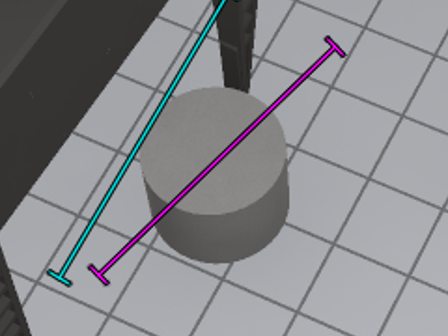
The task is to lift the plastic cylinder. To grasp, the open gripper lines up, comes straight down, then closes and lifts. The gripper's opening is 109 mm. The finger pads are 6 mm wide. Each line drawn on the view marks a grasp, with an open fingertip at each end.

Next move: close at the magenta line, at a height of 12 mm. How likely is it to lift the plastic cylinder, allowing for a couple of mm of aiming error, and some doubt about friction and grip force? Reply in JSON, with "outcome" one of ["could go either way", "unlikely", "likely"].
{"outcome": "likely"}
